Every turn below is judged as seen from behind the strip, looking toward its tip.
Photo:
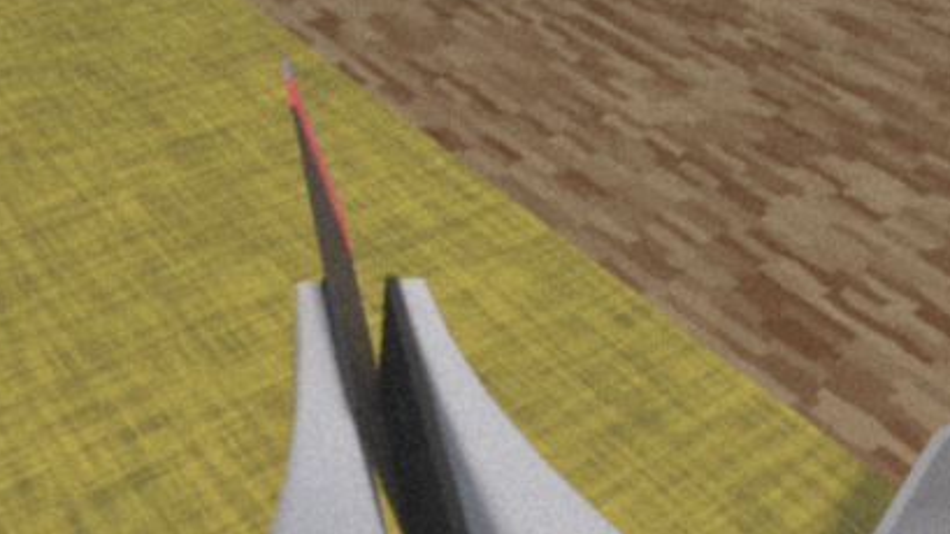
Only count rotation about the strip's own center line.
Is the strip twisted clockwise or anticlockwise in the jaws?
anticlockwise
